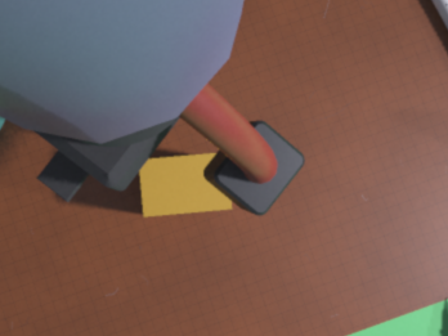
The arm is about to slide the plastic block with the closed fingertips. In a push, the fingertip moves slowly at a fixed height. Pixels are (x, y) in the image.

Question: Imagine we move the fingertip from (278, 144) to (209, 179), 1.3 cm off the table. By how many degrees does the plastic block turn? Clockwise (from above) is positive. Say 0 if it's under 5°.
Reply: 0
